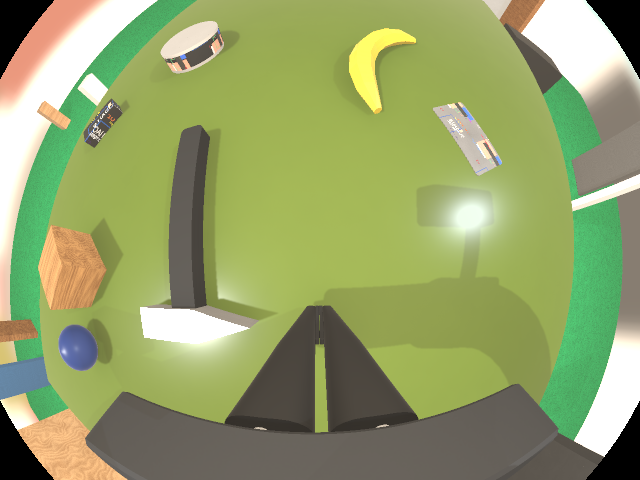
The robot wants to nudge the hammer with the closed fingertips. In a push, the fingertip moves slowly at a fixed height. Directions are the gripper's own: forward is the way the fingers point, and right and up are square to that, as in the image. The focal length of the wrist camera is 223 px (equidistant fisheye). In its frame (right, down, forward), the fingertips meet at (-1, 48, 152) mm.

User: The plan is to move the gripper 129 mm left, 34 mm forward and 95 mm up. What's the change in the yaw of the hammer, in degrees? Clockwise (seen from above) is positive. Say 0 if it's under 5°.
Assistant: -21

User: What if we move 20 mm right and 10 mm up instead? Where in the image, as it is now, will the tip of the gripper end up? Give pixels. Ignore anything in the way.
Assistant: (347, 294)
